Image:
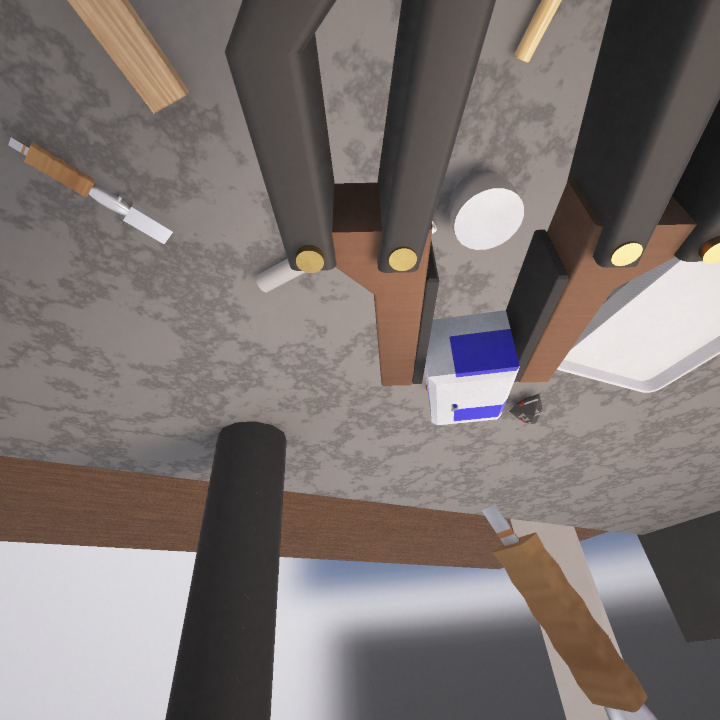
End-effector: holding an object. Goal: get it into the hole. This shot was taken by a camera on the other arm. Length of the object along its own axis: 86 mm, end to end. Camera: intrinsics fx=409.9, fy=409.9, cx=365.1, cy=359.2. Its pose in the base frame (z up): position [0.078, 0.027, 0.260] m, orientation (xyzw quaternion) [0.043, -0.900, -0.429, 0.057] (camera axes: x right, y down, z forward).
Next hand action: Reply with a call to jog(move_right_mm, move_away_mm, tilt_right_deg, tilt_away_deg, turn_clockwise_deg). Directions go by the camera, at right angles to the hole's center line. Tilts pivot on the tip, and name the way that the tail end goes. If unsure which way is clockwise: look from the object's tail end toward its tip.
jog(-4.0, 2.6, -26, -11, -26)

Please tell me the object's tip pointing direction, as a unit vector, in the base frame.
[0.47, -0.16, -0.87]

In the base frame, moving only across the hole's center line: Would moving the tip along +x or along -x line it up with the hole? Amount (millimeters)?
2.7 mm +x

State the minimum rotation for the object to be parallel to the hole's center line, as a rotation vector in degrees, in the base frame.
[-1, 27, -6]

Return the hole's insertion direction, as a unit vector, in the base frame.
[0.01, -0.20, -0.98]

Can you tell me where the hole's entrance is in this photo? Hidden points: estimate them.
[454, 408]

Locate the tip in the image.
[489, 506]

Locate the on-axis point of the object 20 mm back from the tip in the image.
[549, 596]

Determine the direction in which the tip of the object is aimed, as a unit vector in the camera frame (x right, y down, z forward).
[-0.51, -0.79, 0.35]

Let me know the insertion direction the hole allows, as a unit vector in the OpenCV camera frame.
[-0.05, -0.89, 0.46]

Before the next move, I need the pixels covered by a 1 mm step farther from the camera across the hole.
1.3

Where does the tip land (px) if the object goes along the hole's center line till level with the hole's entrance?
[470, 402]

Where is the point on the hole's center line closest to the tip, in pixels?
[471, 509]

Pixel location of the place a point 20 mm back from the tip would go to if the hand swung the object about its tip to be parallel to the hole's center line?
[508, 612]
